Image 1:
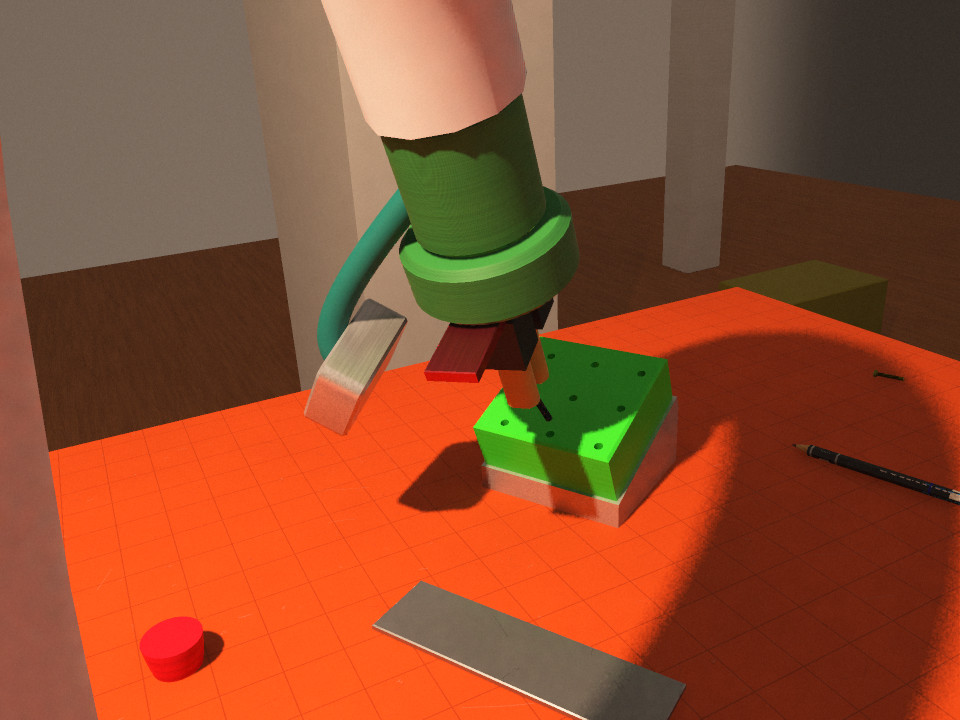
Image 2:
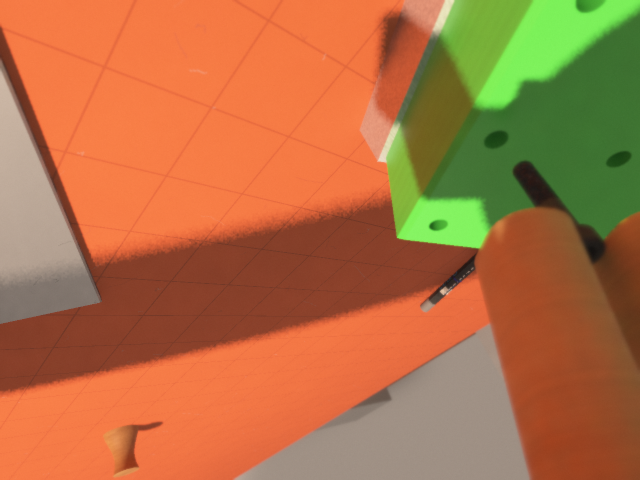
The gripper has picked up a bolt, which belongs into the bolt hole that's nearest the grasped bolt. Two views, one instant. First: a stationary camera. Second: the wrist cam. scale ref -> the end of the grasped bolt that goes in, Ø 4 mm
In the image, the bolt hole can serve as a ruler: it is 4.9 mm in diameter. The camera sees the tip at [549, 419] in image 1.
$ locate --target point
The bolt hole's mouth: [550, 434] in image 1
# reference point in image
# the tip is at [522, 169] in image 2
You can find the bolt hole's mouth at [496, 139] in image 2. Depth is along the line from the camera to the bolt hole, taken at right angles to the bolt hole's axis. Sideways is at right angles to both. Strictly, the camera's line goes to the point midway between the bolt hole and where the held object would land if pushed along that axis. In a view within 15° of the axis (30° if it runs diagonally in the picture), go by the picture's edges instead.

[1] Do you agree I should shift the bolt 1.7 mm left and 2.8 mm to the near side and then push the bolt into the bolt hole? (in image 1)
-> No. Swing the bolt's tail end 14° right and 7° to the near side, pivoting on its tip. Then make that move, and slide it straight in.
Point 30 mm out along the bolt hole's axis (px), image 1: [539, 394]
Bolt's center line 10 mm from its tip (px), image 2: [543, 197]
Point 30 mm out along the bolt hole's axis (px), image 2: [540, 262]
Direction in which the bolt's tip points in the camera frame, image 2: [-0.01, -0.62, 0.79]
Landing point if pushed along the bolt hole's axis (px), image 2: [511, 140]
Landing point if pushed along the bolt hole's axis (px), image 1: [552, 429]
